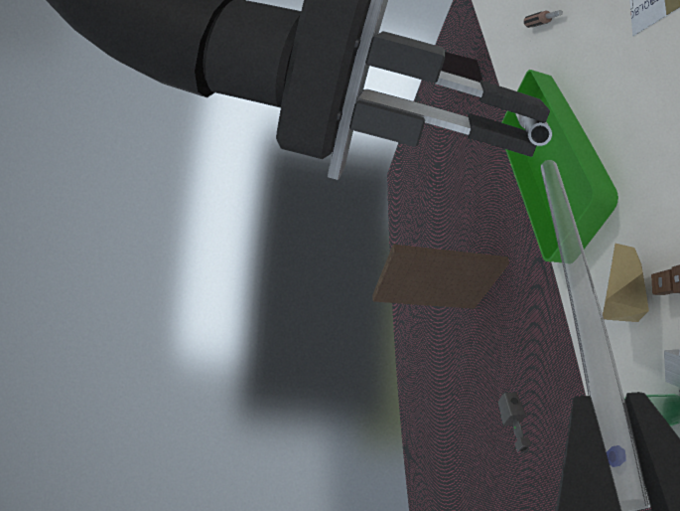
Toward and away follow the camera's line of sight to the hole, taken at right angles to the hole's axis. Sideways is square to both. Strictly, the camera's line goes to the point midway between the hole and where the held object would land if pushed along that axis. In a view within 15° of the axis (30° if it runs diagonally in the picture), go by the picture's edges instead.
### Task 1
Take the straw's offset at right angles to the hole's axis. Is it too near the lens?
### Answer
No

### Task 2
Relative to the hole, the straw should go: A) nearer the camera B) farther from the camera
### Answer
A

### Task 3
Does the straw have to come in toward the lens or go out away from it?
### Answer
in

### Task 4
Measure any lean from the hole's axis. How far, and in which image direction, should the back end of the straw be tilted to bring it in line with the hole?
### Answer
3.0° to the right

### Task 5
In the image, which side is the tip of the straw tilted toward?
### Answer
Right

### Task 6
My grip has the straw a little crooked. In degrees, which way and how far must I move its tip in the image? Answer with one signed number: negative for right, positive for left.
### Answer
3.0°
